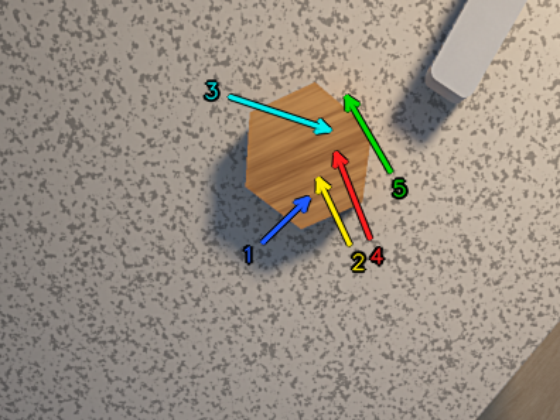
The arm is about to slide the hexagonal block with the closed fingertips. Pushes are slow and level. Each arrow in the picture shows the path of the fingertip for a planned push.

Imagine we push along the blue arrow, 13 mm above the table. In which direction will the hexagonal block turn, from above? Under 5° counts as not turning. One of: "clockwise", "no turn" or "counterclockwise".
counterclockwise
